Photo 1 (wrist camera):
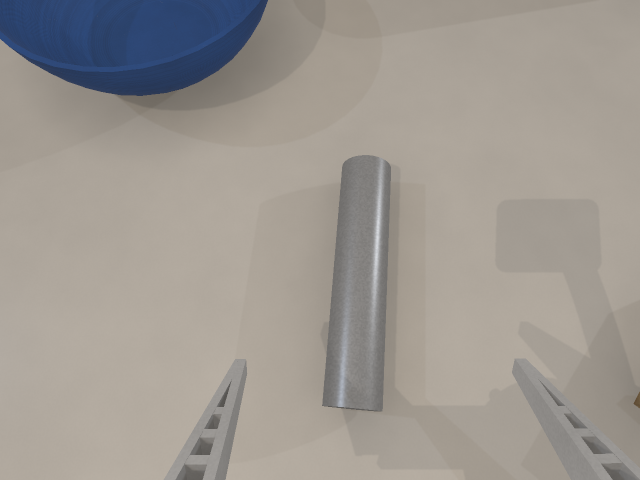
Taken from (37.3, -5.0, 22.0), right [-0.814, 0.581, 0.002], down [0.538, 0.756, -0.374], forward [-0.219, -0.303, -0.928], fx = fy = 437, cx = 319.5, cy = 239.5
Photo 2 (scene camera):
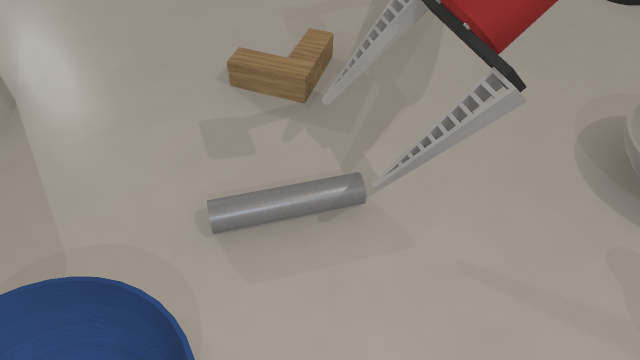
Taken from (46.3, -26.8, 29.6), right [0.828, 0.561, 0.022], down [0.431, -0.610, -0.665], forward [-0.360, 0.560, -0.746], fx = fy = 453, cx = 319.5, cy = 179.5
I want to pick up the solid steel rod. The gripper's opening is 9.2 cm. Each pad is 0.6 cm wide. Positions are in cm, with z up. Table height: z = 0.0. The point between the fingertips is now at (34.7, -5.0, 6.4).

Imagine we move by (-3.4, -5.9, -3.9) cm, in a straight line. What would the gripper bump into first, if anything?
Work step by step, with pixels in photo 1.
Path of the gripper's tip: (380, 365) to (349, 230)
Height above the table: 6.4 cm to 2.5 cm
Nothing is in the way.
Answer: Nothing

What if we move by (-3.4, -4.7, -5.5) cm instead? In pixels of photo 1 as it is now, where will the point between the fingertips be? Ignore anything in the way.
(360, 260)

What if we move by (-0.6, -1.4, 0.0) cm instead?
(367, 322)

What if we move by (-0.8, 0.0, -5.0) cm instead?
(379, 367)

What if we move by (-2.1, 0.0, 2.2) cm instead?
(443, 316)
